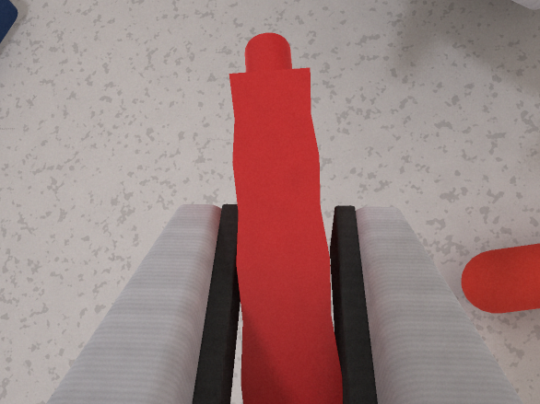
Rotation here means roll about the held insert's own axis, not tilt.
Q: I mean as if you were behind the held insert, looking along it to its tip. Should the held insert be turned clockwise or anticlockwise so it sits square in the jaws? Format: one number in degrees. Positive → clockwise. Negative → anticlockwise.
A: 0
